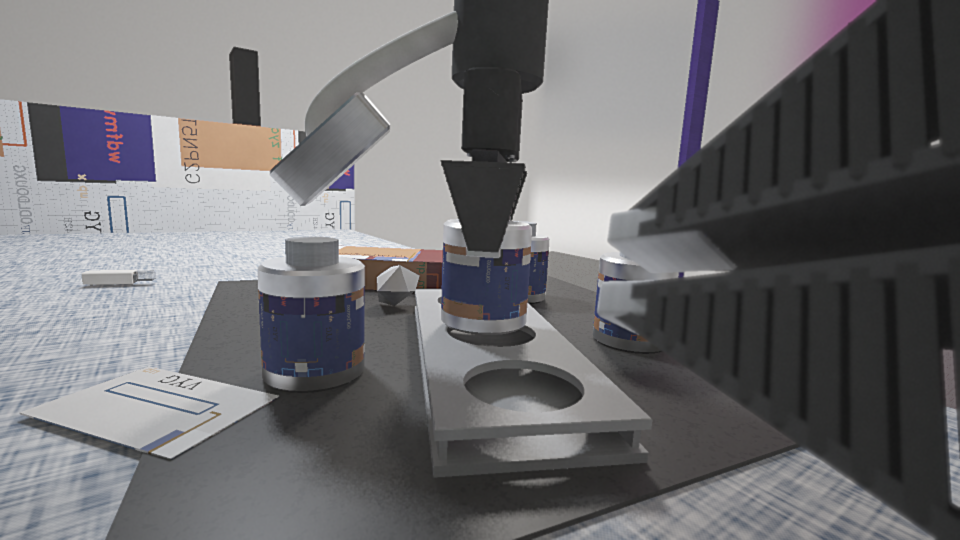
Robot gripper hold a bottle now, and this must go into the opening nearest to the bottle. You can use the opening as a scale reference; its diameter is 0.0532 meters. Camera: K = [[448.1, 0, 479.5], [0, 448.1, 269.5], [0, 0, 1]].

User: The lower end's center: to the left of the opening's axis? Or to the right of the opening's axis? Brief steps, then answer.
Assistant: Lower end at [483, 322], opening at [491, 331]
Gap along the axis ≈ 3.6 mm
Pushed straight in, it lands at [483, 327]
Its miss has a component of 8.4 px to the left
Scale that way ≈ 1.66 px/mm
Offset = 8.4 / 1.66 = 5.1 mm
So: Left
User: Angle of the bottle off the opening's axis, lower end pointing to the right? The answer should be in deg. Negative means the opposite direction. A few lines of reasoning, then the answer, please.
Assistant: Lower end at [483, 322]
30 mm back along its center line: [485, 273]
If it were straight, that would be at [485, 273]
The difference has a component of 0.2 px to the left
At about 1.68 px/mm, that's 0.2 / 1.68 = 0.1 mm
Its tail end leans asin(0.1 / 30) = 0° that way
So: 0
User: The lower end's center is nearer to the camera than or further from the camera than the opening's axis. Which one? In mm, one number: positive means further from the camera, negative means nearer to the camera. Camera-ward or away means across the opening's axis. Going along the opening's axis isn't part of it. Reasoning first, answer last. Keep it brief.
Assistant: Lower end at [483, 322], opening at [491, 331]
Gap along the axis ≈ 3.6 mm
Pushed straight in, it lands at [483, 327]
Its miss has a component of 2.8 px further from the camera
Scale that way ≈ 0.51 px/mm
Offset = 2.8 / 0.51 = 5.5 mm
So: 5.5
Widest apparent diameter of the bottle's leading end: 78 px
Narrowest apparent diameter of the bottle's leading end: 23 px
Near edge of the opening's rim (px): [491, 346]
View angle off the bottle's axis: 73°
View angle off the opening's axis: 72°
